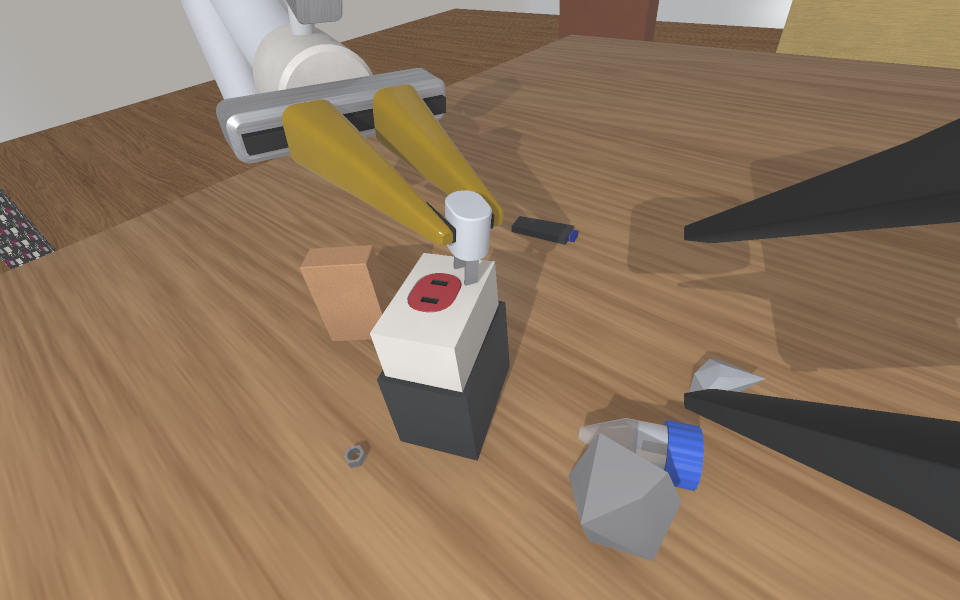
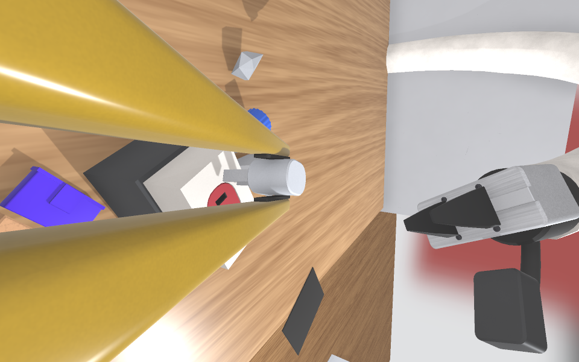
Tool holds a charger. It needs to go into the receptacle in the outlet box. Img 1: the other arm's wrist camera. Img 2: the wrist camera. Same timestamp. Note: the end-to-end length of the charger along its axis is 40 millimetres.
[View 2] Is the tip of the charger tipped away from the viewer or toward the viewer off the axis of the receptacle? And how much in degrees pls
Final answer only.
toward, 6.0°

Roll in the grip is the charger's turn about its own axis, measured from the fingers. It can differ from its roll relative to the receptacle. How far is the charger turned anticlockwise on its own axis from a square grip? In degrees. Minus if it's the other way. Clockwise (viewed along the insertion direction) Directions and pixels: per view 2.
-9.9

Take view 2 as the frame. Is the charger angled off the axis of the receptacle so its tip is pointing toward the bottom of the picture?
yes

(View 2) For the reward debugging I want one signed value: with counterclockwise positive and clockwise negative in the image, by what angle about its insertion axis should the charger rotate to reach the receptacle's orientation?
-42.7°

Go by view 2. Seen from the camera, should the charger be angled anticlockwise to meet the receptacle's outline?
No

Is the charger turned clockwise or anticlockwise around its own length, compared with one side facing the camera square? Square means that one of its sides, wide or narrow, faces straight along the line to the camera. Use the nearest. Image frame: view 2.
clockwise
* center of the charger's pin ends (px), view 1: (465, 275)
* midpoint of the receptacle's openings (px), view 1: (434, 291)
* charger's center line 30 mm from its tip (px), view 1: (467, 223)
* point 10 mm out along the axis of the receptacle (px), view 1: (431, 274)
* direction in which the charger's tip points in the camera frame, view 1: [-0.05, 0.71, 0.70]
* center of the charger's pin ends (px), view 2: (230, 177)
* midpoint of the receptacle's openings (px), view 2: (225, 208)
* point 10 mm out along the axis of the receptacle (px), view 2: (239, 210)
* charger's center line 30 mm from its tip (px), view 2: (279, 177)
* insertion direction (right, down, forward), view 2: [-0.85, -0.09, 0.53]
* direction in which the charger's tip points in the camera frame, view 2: [-0.91, 0.00, 0.42]
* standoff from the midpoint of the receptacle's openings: 0.0011 m
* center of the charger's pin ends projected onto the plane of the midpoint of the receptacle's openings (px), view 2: (229, 177)
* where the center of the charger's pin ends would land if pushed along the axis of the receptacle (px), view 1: (465, 277)
